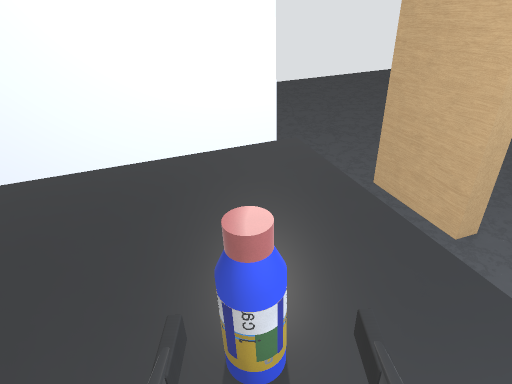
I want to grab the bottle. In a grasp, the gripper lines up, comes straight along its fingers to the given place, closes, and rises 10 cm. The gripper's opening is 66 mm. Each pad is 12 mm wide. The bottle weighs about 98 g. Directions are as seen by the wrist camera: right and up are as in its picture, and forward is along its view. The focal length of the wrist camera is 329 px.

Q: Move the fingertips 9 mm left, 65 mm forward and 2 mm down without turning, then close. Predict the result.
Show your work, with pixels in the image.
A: Open fingertips: (194, 284) and (306, 280)
Their height above the table: 74 mm
Way in: clear.
The fingers overlap it by 18 mm from their tips.
Width at the pads: 40 mm
Once gripped, the pads press on it about 10° from head-on.
Weight: about 98 g
Center of mass: (252, 305)
The pads can hold that.
Answer: It's held firmly, and lifts cleanly.

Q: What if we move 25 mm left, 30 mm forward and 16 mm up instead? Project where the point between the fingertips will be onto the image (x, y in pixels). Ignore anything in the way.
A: (214, 265)
